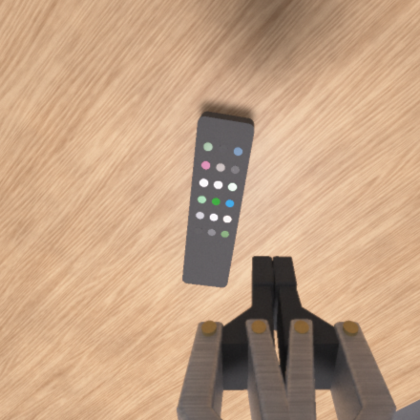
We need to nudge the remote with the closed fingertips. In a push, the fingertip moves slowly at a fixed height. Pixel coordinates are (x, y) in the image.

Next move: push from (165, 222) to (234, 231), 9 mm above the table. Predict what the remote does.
It slides, and turns counterclockwise by about 30° (seen from above).
